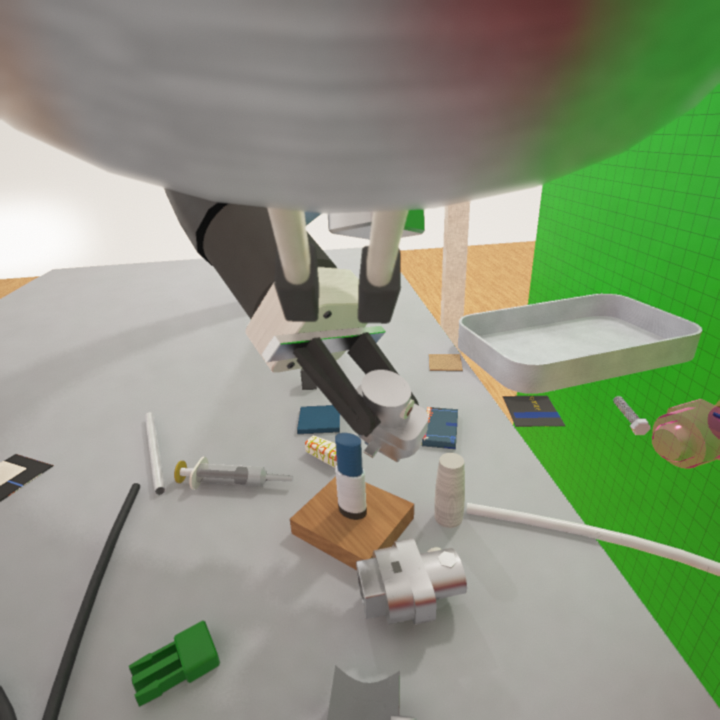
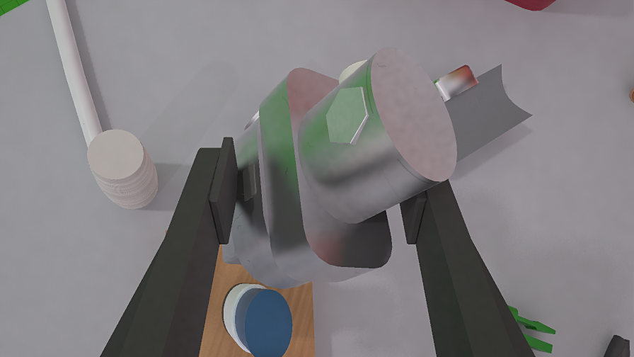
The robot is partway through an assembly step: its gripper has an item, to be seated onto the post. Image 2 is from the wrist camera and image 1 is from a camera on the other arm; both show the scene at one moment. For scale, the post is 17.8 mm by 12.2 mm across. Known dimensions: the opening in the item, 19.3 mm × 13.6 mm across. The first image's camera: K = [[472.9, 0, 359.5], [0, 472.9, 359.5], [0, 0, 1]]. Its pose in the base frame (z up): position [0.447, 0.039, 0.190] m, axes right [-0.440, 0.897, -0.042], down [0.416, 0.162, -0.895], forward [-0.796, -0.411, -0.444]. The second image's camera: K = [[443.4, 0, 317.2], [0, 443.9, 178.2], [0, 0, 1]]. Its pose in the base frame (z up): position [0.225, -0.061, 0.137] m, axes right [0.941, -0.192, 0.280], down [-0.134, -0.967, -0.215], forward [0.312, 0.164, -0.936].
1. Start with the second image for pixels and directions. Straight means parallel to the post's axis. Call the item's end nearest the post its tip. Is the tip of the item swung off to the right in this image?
No.
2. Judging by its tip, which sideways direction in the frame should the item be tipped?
Right
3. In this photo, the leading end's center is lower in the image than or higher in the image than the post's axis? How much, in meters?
higher, 0.0259 m
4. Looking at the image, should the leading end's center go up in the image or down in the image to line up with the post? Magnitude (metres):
down, 0.0259 m
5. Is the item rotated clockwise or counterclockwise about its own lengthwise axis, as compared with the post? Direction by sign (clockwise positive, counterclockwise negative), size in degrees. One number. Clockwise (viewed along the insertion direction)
1
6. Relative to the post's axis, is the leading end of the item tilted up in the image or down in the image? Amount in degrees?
down, 13 degrees
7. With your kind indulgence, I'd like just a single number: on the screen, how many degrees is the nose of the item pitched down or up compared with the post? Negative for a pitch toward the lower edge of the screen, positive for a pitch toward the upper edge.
-13°
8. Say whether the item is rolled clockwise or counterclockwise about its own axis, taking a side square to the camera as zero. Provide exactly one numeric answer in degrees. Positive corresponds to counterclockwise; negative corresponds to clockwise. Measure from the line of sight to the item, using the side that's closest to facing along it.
-35
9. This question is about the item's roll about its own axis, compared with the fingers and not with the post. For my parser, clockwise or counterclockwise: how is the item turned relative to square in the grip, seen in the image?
counterclockwise
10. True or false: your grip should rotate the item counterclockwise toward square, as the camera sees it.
False
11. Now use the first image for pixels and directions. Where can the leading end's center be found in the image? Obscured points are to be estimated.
(388, 441)
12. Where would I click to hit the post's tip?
(348, 439)
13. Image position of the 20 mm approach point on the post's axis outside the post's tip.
(346, 411)
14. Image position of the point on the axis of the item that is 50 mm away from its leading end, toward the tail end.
(386, 392)
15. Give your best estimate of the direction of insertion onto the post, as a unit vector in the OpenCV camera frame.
[0.04, 0.89, 0.44]
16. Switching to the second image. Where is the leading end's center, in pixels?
(252, 219)
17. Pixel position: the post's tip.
(268, 325)
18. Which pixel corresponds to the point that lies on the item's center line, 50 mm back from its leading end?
(397, 122)
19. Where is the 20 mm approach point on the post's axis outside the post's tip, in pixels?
(285, 334)
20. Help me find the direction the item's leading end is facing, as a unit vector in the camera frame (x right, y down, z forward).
[-0.60, 0.40, 0.69]
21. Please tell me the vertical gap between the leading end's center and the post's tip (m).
0.0056 m
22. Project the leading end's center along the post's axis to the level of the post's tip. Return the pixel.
(249, 222)
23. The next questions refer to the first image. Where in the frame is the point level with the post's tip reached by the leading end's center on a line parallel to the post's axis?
(388, 449)
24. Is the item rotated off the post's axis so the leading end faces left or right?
right
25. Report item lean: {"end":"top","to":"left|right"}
{"end":"top","to":"left"}
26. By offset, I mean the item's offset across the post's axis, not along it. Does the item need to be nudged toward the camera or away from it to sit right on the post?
Away from it
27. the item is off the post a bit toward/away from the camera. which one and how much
toward, 11.5 mm
